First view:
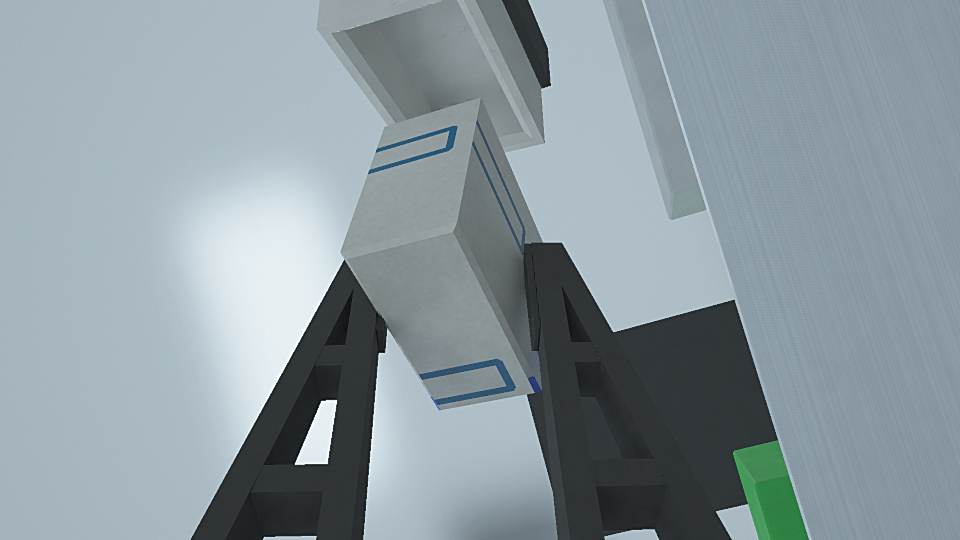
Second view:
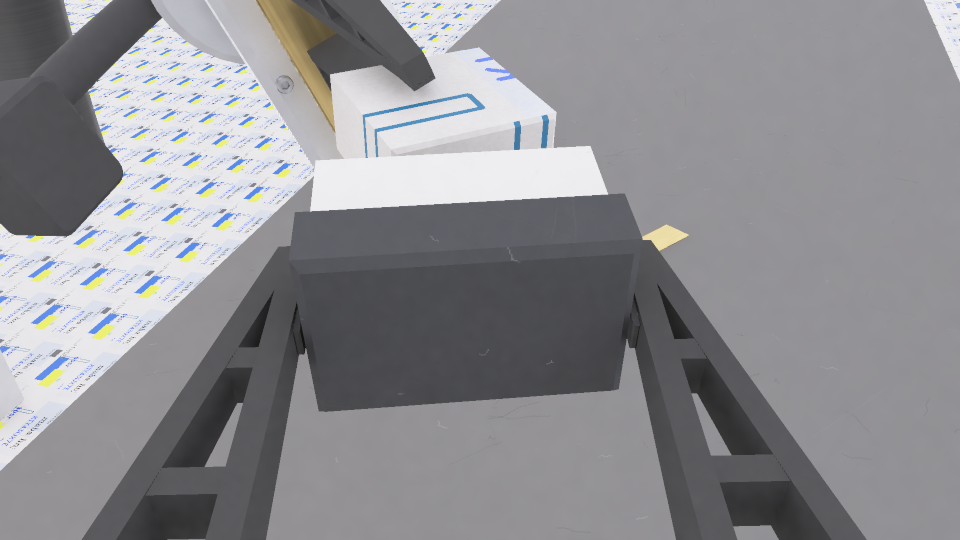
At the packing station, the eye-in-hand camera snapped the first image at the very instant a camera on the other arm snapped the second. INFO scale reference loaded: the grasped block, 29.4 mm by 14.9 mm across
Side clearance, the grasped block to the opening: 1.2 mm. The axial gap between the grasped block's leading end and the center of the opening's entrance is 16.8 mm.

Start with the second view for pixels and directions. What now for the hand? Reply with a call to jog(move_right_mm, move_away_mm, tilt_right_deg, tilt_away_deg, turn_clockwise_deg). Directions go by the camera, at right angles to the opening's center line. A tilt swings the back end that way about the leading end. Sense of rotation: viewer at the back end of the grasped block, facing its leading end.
jog(-4.3, -3.5, 21, 1, 2)
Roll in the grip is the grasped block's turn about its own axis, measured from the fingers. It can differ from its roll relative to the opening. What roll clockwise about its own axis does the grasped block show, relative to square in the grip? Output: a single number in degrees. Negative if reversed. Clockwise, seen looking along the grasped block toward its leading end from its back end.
-22
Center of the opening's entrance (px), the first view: [441, 91]
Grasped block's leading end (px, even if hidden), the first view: [471, 191]
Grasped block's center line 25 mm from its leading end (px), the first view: [451, 303]
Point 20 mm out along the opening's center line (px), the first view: [440, 197]
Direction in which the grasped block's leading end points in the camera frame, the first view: [0.09, -0.65, 0.76]
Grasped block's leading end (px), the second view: [477, 172]
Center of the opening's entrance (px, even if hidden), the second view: [456, 220]
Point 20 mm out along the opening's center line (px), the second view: [447, 147]
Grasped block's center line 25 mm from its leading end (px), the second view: [417, 107]
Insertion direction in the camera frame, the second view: [0.09, 0.64, -0.76]
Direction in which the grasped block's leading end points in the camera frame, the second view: [0.45, 0.56, -0.69]
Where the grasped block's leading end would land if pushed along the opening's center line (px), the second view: [488, 235]
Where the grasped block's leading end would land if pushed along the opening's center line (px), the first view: [469, 105]
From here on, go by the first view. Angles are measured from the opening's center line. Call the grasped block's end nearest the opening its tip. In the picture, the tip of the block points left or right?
right
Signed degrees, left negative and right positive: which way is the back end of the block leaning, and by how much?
-7°
